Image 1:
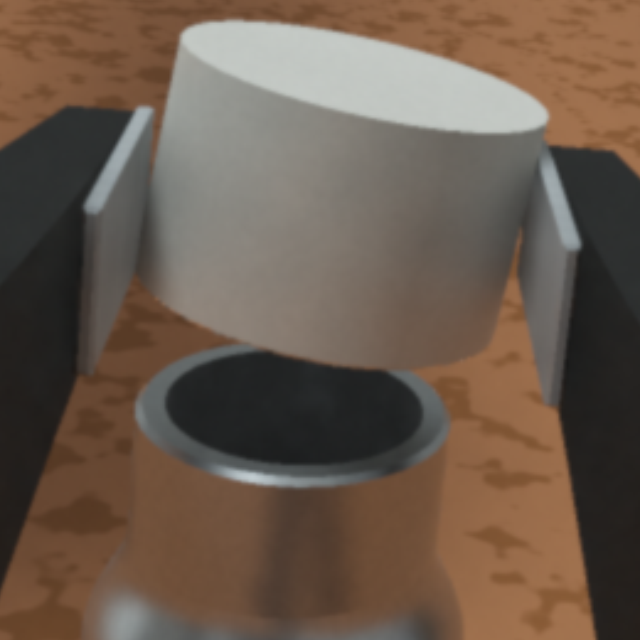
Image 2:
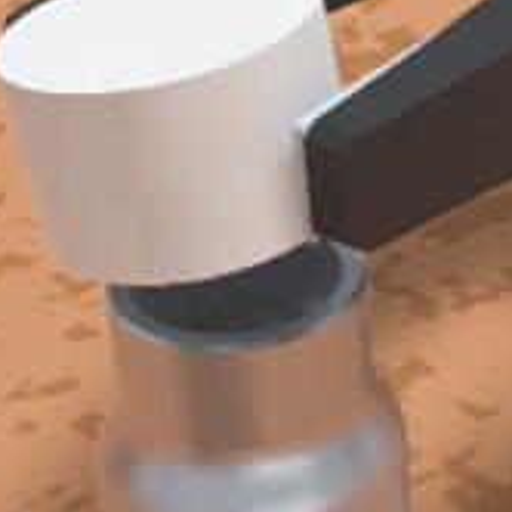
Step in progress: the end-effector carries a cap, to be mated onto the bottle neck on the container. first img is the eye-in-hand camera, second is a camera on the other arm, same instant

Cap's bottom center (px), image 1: [316, 295]
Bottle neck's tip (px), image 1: [295, 403]
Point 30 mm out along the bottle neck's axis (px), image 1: [324, 62]
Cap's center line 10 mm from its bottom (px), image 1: [342, 183]
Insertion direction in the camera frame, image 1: [-0.11, 0.96, 0.24]
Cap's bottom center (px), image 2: [205, 204]
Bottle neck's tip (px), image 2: [236, 274]
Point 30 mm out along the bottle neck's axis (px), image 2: [210, 0]
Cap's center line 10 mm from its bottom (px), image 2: [181, 113]
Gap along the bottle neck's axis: 8.9 mm
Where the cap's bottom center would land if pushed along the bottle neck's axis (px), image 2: [213, 282]
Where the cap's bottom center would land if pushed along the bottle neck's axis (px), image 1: [308, 392]
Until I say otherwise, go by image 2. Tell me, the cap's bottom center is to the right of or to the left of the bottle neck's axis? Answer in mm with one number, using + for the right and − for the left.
-2.4
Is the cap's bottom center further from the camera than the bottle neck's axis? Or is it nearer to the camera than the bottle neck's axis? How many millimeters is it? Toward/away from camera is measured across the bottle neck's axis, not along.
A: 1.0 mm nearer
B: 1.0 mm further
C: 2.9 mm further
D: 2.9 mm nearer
A
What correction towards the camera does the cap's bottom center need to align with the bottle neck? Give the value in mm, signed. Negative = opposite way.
-1.0
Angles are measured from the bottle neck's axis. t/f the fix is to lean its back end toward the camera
true
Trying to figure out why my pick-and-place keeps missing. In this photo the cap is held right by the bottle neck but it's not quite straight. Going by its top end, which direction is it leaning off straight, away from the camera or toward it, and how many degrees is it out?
Away from the camera, 3°
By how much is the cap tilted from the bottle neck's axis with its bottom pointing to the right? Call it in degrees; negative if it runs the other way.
8
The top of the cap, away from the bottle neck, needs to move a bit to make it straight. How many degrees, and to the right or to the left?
8° to the right
